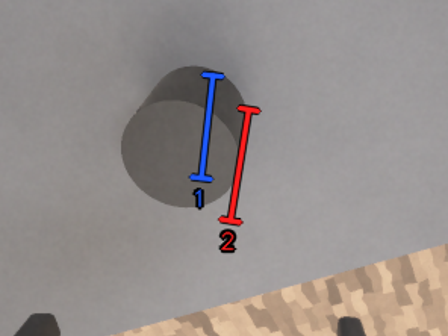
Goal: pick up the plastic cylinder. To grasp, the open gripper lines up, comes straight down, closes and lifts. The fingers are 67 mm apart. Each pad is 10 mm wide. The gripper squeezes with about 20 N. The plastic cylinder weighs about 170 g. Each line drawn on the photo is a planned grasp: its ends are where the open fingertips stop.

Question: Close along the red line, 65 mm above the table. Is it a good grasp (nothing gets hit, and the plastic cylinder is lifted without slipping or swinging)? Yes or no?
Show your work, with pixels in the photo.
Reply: Open fingertips: [230, 220] and [248, 109]
Way in: clear.
Between the pads: nothing. They close 2 mm short of it.
Answer: No
